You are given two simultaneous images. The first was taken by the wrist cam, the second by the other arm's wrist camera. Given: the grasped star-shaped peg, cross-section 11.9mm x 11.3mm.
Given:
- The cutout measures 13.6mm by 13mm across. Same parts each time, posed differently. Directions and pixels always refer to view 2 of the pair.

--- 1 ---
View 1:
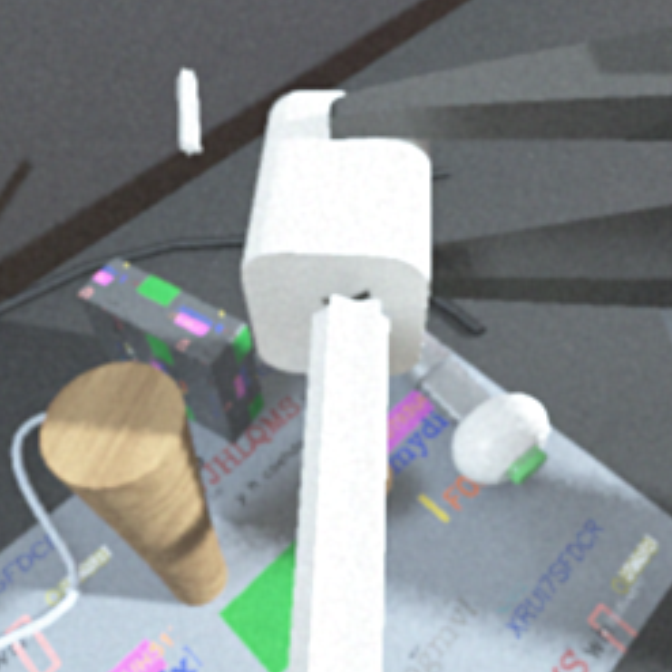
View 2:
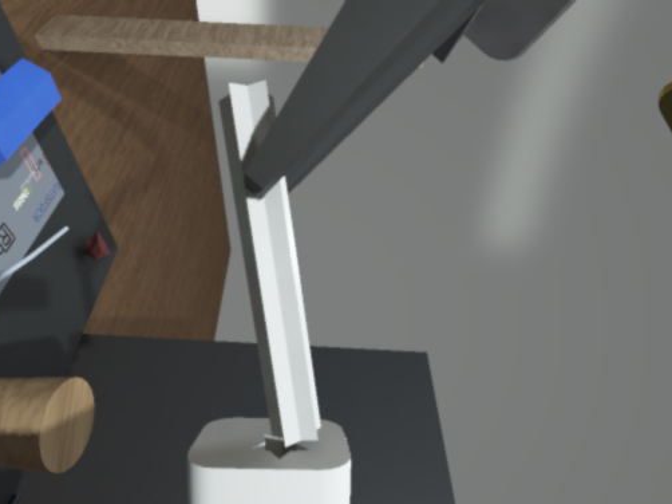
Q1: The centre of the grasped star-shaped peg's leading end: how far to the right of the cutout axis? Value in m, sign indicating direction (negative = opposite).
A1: 0.0041

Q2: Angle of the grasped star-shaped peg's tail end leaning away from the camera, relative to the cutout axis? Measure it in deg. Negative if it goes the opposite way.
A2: -0.9

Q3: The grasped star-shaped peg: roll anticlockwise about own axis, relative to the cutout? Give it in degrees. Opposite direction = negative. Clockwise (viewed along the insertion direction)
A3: -26.4

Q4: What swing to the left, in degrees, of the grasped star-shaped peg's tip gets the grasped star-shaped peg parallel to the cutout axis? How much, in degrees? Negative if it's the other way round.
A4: 8.8
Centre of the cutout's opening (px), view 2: [280, 445]
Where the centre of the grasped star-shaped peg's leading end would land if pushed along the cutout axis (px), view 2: [297, 444]
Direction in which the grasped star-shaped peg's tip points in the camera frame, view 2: [0.15, 0.98, 0.11]

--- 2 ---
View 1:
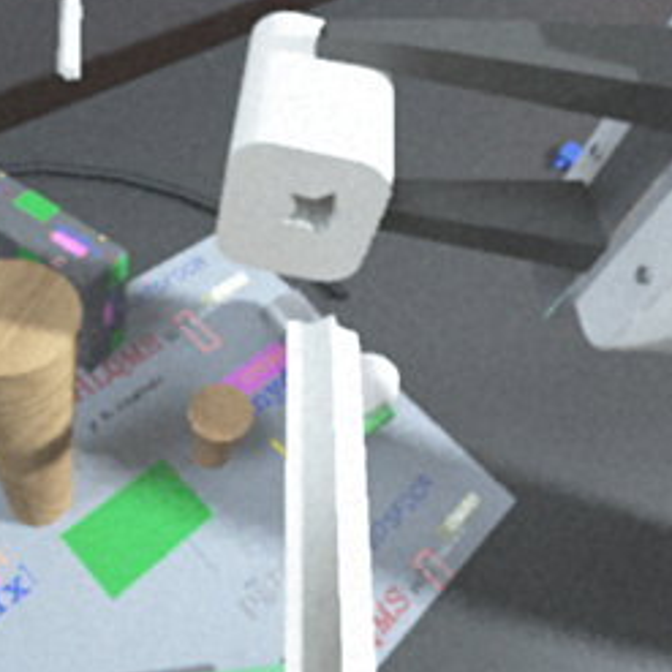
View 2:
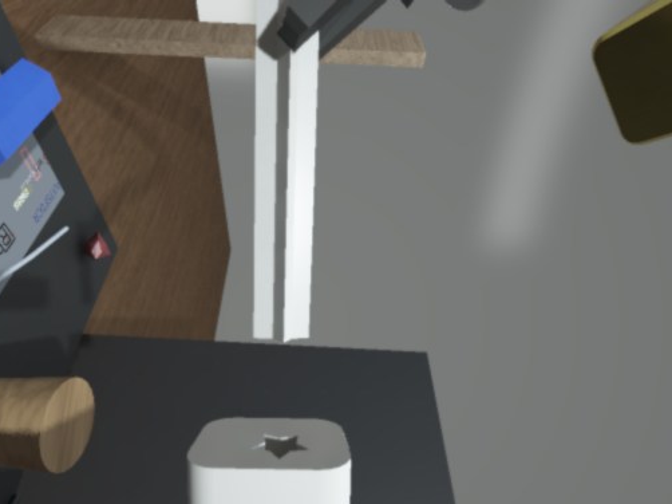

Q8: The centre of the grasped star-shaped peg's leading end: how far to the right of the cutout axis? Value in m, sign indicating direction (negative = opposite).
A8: -0.0002

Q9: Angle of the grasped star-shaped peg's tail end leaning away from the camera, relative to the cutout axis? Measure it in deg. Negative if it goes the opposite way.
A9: -4.5

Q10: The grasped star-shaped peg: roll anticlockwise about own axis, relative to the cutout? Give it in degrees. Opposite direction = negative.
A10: 9.4

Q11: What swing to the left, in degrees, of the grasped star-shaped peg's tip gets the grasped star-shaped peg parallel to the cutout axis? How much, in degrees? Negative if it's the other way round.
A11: -0.9
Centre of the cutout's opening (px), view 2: [280, 445]
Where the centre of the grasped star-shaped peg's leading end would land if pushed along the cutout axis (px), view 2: [279, 449]
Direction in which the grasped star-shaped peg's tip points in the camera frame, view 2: [-0.02, 0.98, 0.18]

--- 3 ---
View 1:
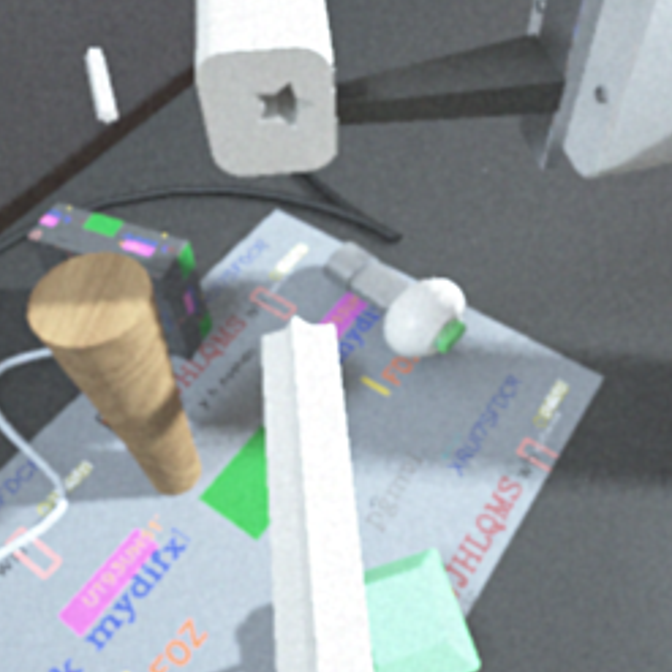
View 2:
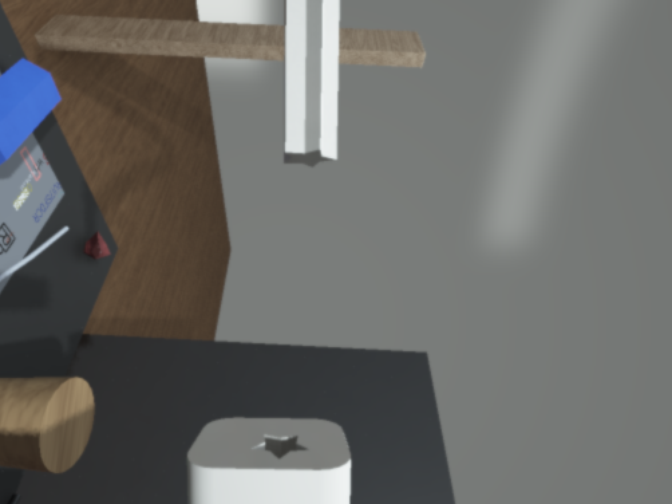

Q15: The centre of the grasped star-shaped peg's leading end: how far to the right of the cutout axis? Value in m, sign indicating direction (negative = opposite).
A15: 0.0056

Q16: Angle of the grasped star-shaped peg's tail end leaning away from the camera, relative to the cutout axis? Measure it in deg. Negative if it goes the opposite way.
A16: 0.0

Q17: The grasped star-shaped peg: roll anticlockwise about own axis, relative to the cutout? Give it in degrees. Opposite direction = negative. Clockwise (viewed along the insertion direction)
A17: 22.7

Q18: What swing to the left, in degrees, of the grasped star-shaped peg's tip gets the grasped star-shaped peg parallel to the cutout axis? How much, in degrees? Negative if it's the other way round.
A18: 0.0
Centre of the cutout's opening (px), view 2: [280, 445]
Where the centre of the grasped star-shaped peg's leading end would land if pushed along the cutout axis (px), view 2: [304, 445]
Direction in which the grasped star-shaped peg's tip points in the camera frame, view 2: [-0.01, 0.99, 0.10]

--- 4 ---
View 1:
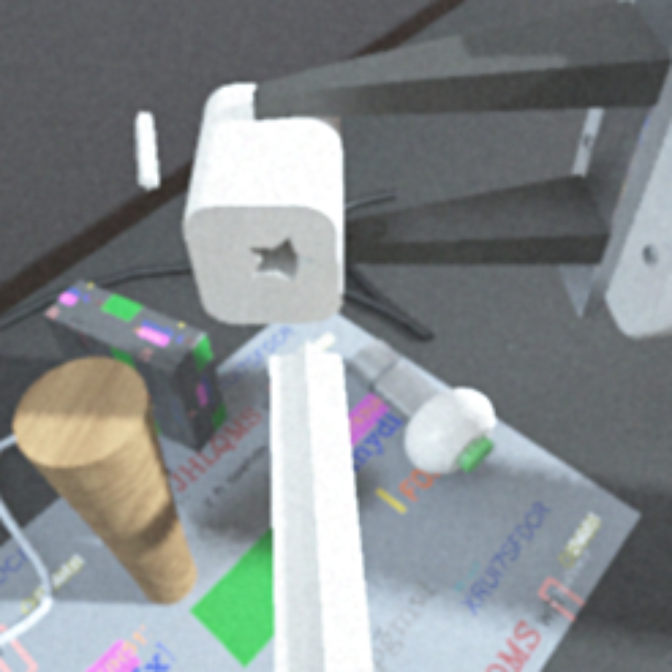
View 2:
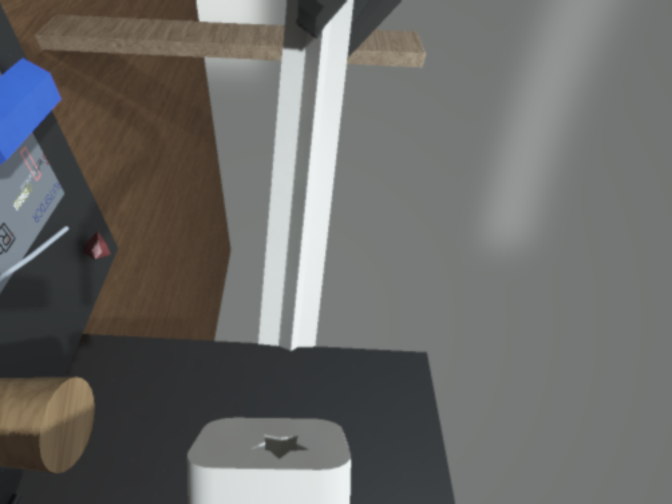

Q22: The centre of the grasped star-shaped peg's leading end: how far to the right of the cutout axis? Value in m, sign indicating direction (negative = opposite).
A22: 0.0010

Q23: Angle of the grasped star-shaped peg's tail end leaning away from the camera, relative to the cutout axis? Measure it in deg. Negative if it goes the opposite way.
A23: -5.1

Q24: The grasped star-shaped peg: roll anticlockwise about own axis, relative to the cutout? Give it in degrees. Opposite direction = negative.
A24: 12.1

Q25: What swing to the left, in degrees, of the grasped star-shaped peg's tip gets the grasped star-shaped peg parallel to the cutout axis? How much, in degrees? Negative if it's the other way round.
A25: -5.0
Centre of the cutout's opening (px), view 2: [280, 445]
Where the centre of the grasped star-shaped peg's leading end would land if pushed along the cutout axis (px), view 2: [284, 456]
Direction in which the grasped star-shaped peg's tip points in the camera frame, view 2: [-0.09, 0.98, 0.19]

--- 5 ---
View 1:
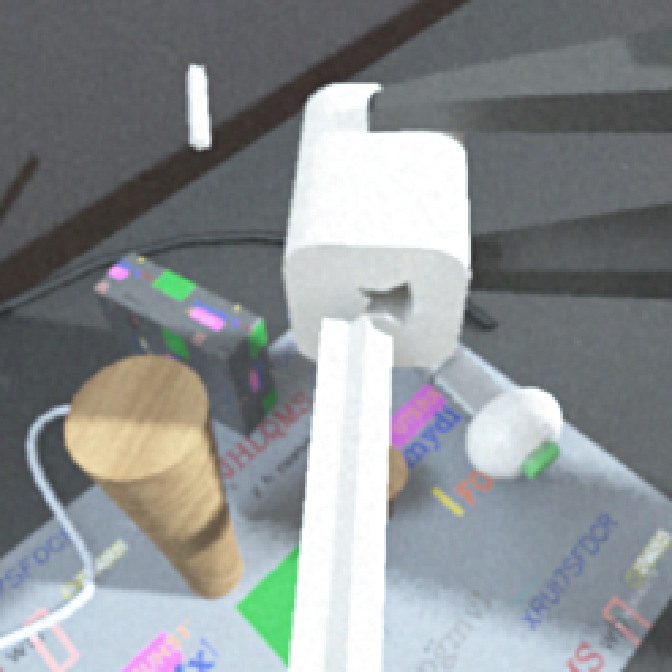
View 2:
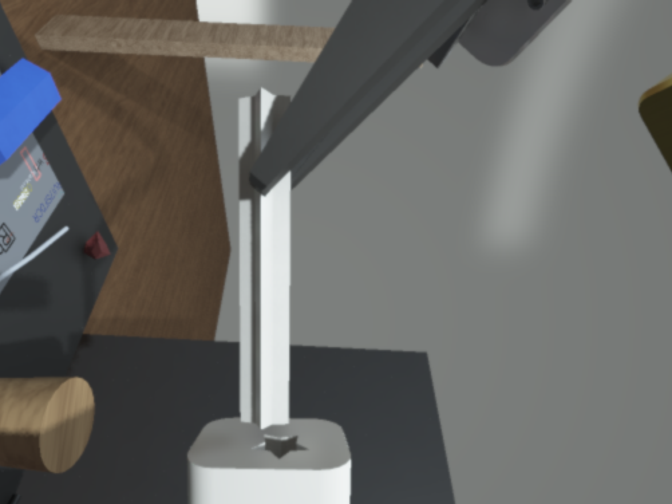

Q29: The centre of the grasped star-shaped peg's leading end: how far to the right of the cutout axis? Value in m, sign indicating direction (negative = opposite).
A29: -0.0036

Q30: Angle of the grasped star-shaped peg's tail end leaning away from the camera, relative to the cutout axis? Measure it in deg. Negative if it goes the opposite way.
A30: 0.0

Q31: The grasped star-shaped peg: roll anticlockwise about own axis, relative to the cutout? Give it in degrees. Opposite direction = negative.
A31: -5.6

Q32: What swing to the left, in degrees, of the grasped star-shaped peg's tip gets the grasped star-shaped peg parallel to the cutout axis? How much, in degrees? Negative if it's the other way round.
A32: 0.0
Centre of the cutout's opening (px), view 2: [280, 445]
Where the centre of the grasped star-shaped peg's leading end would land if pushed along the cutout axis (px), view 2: [265, 433]
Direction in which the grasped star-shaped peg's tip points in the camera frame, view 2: [-0.01, 0.99, 0.10]

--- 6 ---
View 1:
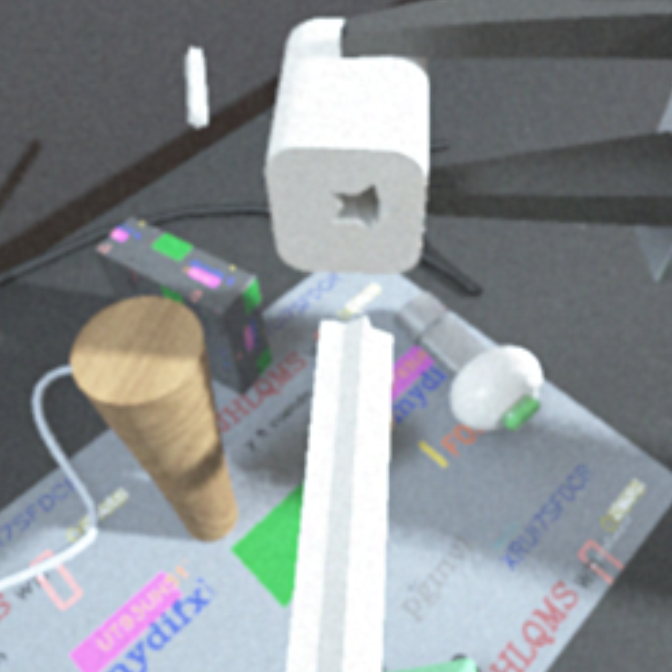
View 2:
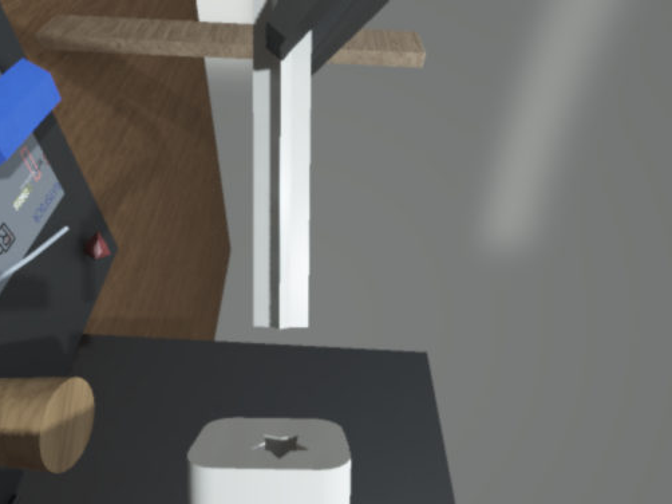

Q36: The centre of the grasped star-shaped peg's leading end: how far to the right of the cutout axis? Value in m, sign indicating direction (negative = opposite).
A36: 0.0000

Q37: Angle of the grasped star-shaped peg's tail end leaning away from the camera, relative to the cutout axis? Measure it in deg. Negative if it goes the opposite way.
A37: 0.0

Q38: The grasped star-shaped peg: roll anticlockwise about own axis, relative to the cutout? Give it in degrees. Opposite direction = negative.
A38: 0.0

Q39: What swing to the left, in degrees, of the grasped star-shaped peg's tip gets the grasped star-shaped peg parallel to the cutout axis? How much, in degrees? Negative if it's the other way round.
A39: 0.0
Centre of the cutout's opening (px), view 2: [280, 445]
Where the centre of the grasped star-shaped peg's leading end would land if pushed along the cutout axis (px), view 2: [280, 445]
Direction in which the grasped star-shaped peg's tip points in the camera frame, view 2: [-0.01, 0.99, 0.10]
